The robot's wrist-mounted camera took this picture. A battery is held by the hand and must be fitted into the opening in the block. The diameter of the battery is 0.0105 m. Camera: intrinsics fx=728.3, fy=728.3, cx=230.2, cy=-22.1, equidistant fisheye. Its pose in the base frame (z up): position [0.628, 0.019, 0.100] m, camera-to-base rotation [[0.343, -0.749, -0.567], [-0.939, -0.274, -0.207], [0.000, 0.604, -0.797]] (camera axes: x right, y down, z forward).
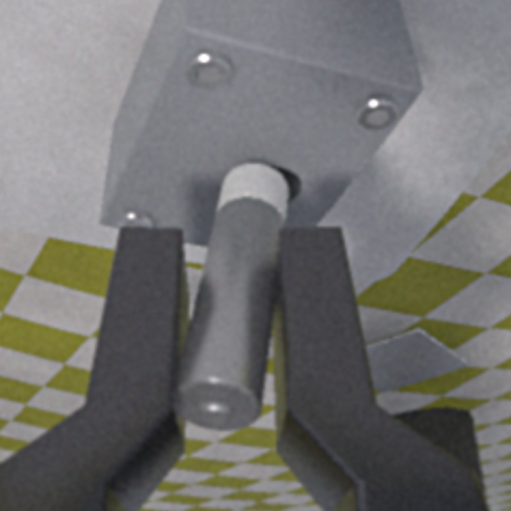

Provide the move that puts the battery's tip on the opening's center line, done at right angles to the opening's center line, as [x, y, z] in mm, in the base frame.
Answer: [-3.3, -3.6, 0.0]
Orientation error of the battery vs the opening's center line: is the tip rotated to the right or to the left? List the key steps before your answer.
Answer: Tip at (255, 188)
30 mm back along its center line: (231, 323)
If it were straight, that would be at (260, 359)
The difference has a component of 26.0 px to the left
At about 7.57 px/mm, that's 26.0 / 7.57 = 3.4 mm
Its back end leans asin(3.4 / 30) = 7° that way, so its tip points to the right
Answer: Right
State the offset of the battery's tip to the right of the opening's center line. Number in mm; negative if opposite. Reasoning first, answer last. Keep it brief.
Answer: Tip at (255, 188), opening at (267, 187)
Gap along the axis ≈ 3.5 mm
Pushed straight in, it lands at (255, 171)
Its miss has a component of 11.9 px to the left
Scale that way ≈ 6.01 px/mm
Offset = 11.9 / 6.01 = 2.0 mm
Answer: -2.0
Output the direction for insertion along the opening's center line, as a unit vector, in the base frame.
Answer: [0.00, 0.00, -1.00]
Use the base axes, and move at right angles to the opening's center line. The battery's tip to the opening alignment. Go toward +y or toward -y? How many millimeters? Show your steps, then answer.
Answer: Move to the right ≈ 2.0 mm, along [0.39, -0.92, 0.00]
Move further from the camera ≈ 4.5 mm, along [-0.92, -0.39, 0.00]
y: 2.0 × -0.92 + 4.5 × -0.39 = -3.6 mm
Answer: 3.6 mm -y
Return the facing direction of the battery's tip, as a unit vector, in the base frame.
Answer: [-0.23, -0.22, -0.95]
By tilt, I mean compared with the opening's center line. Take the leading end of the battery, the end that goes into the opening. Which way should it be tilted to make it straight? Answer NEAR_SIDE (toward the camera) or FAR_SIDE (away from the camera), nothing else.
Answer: NEAR_SIDE
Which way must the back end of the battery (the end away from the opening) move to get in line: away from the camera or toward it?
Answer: Away from the camera
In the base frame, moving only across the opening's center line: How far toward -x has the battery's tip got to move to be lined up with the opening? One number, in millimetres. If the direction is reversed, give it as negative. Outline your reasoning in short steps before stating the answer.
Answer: Move to the right ≈ 2.0 mm, along [0.39, -0.92, 0.00]
Move further from the camera ≈ 4.5 mm, along [-0.92, -0.39, 0.00]
x: 2.0 × 0.39 + 4.5 × -0.92 = -3.4 mm
Answer: 3.4
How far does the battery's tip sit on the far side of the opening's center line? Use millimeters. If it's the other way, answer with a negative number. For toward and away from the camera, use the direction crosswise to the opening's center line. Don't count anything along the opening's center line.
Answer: -4.5
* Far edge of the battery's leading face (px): (255, 212)
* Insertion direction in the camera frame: [0.00, -0.60, 0.80]
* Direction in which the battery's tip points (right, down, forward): [0.13, -0.34, 0.93]
